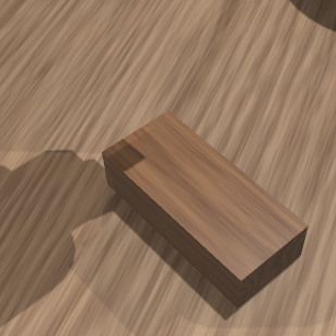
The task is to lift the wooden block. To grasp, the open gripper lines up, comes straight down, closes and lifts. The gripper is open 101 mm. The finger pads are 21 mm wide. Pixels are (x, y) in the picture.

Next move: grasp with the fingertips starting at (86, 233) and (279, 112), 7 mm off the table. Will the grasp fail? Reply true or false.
false
